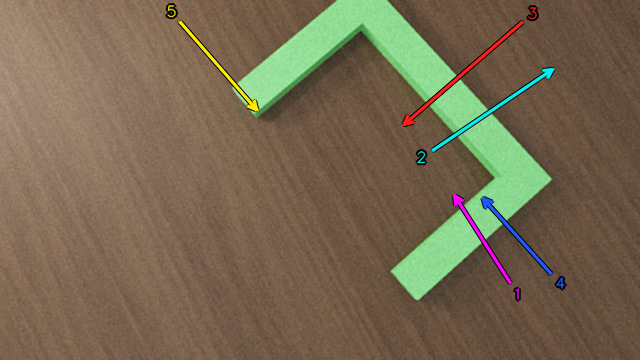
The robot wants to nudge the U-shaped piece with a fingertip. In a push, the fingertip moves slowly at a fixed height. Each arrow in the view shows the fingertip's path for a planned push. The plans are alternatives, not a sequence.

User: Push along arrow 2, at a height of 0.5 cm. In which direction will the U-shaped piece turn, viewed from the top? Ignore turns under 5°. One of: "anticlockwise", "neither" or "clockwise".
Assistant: anticlockwise

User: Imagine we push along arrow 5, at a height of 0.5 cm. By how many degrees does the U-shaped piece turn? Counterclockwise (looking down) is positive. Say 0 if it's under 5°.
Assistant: 8
